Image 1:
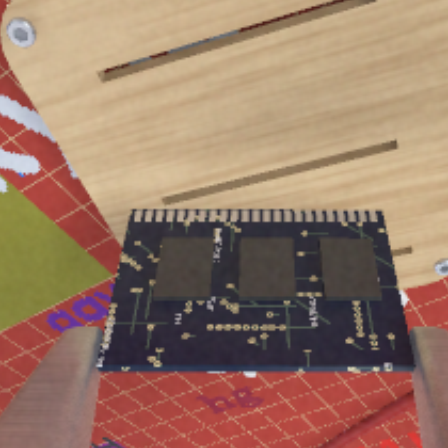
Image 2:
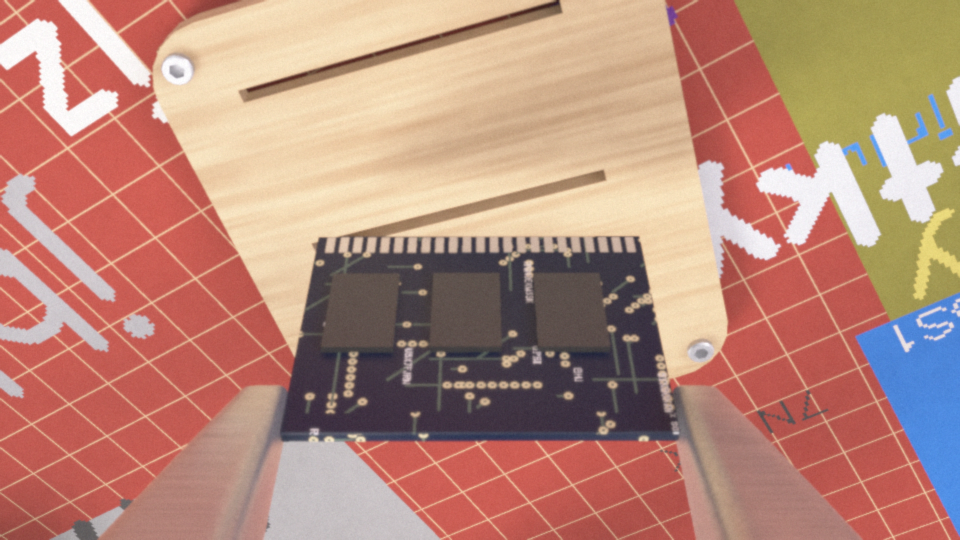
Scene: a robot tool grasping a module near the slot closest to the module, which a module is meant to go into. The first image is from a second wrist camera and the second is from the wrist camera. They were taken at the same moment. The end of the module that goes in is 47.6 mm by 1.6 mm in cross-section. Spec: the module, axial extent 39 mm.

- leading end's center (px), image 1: [256, 212]
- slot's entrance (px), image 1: [275, 174]
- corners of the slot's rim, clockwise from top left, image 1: [160, 197], [396, 139], [398, 148], [164, 205]
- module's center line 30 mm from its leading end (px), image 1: [256, 326]
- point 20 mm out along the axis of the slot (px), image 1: [277, 242]
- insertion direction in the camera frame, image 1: [0.00, -0.78, 0.63]
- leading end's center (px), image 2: [479, 239]
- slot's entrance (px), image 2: [455, 212]
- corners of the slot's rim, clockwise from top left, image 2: [311, 243], [603, 169], [606, 180], [316, 253]
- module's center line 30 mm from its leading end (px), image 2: [479, 384]
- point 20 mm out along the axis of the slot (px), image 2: [453, 289]
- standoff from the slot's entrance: 0.0098 m
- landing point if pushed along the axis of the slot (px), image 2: [479, 204]
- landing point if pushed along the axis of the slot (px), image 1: [256, 180]
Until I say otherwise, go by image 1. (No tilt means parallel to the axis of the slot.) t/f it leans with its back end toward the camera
true
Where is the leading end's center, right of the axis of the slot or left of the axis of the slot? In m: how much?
left, 0.0037 m
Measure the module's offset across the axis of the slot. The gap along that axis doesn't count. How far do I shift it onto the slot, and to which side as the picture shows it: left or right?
3.7 mm to the right
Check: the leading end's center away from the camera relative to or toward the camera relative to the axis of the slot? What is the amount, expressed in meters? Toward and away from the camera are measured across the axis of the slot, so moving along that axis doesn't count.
away, 0.0014 m
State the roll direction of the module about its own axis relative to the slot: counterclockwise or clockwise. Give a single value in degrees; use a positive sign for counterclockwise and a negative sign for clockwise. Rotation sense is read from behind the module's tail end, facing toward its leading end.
-16.6
